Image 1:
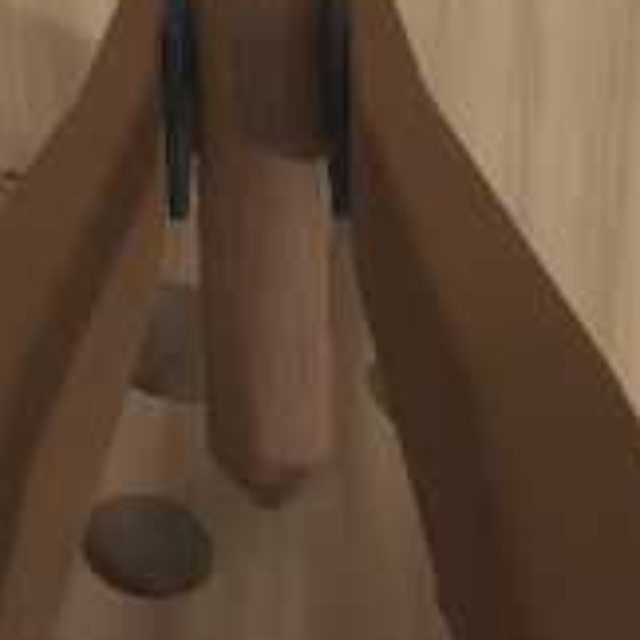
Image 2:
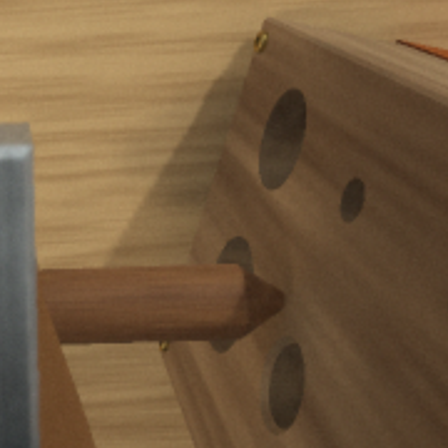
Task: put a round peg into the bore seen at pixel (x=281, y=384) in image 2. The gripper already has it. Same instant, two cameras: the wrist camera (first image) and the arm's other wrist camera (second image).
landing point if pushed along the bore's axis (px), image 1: [267, 509]
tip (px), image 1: [269, 499]
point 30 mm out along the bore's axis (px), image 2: [119, 354]

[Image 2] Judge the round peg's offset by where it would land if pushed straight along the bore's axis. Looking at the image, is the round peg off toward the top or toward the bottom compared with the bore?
It's off toward the top of the image.

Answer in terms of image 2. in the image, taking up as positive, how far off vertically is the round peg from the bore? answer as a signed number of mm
+15.2 mm
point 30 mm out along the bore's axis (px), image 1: [203, 311]
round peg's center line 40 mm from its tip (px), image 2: [64, 306]

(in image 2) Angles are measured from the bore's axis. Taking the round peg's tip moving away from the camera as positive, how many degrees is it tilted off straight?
-6°

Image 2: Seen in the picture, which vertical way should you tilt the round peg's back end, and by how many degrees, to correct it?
Up, 13°
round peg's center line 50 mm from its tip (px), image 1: [259, 113]
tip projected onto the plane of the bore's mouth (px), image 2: [290, 301]
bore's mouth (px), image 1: [148, 535]
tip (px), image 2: [282, 299]

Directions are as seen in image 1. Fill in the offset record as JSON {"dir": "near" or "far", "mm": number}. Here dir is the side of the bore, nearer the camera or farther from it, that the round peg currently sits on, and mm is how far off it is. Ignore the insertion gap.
{"dir": "far", "mm": 9.2}

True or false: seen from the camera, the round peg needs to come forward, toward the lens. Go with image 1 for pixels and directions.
True
